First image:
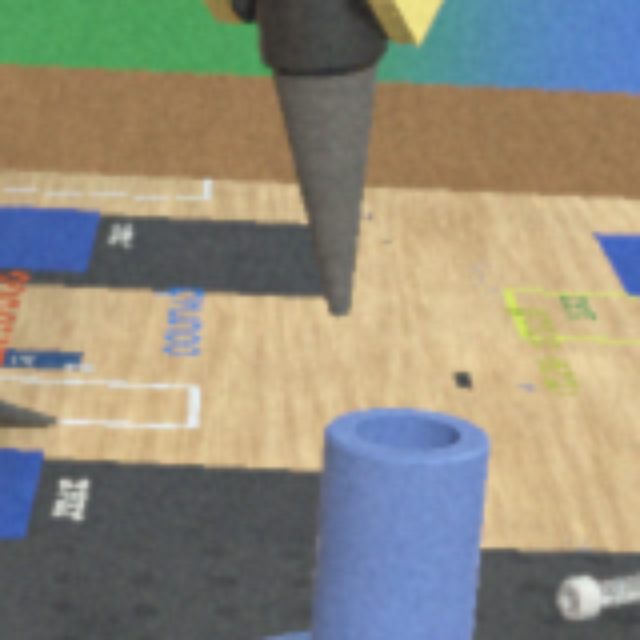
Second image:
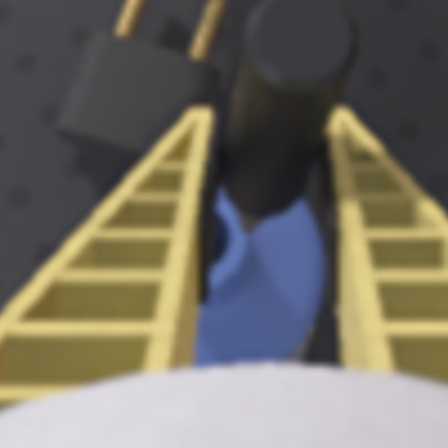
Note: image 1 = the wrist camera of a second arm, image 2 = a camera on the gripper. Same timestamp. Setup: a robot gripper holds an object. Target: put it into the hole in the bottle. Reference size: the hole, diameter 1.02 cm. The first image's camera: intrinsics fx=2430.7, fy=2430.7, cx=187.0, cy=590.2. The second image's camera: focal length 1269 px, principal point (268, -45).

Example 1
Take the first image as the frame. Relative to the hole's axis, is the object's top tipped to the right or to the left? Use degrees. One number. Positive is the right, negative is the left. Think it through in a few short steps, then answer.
Tip at (340, 313)
20 mm back along its center line: (327, 104)
If it were straight, that would be at (354, 102)
The difference has a component of 26.8 px to the left
At about 10.95 px/mm, that's 26.8 / 10.95 = 2.4 mm
Its top leans asin(2.4 / 20) = 7° that way, so its tip points to the right
=> -7
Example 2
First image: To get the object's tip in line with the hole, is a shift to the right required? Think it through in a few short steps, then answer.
Tip at (340, 313), hole at (407, 432)
Gap along the axis ≈ 10.3 mm
Pushed straight in, it lands at (332, 417)
Its miss has a component of 75.3 px to the left
Scale that way ≈ 10.48 px/mm
Offset = 75.3 / 10.48 = 7.2 mm
=> Yes
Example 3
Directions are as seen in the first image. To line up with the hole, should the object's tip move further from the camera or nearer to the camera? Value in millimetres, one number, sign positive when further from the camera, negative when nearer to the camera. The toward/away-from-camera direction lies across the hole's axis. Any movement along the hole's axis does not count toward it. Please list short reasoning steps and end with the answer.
Tip at (340, 313), hole at (407, 432)
Gap along the axis ≈ 10.3 mm
Pushed straight in, it lands at (332, 417)
Its miss has a component of 9.7 px further from the camera
Scale that way ≈ 3.24 px/mm
Offset = 9.7 / 3.24 = 3.0 mm
=> -3.0
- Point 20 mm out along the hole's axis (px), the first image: (423, 225)
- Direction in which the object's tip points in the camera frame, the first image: [0.09, 0.91, 0.41]
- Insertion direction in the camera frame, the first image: [-0.04, 0.93, 0.38]
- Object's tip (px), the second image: (247, 227)
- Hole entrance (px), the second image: (198, 237)
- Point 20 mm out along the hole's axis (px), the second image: (191, 212)
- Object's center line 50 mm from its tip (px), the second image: (282, 106)
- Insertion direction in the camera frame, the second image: [0.00, 0.38, 0.92]
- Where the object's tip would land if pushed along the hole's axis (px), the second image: (248, 239)
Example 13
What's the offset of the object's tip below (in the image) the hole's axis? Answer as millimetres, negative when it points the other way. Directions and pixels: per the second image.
+0.3
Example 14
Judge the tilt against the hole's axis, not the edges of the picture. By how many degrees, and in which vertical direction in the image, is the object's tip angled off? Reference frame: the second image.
5° down
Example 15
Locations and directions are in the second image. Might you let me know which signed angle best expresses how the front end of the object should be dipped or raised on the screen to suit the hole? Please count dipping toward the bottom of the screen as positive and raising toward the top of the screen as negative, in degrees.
-5°
